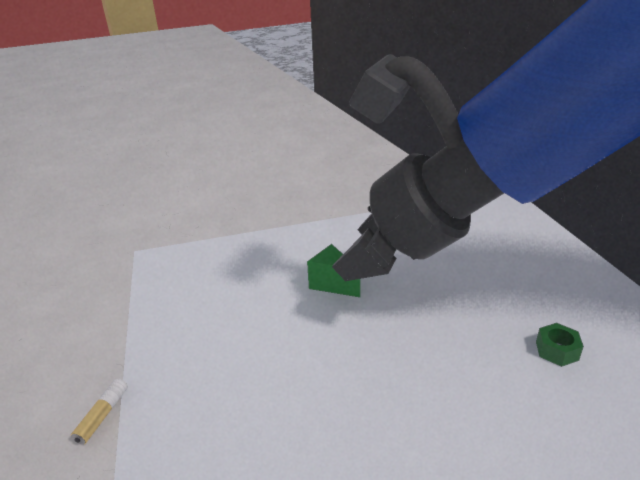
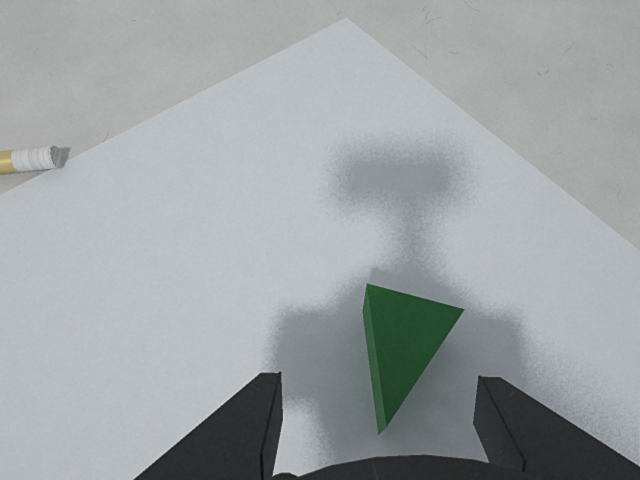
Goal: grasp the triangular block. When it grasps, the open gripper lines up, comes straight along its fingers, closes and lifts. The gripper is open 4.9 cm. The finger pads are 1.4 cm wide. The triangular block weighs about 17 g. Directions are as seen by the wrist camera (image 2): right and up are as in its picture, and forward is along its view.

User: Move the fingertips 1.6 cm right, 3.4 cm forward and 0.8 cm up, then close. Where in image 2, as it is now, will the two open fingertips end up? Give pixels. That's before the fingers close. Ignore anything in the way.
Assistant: (338, 335) and (487, 337)

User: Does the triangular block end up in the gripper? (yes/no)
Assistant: yes
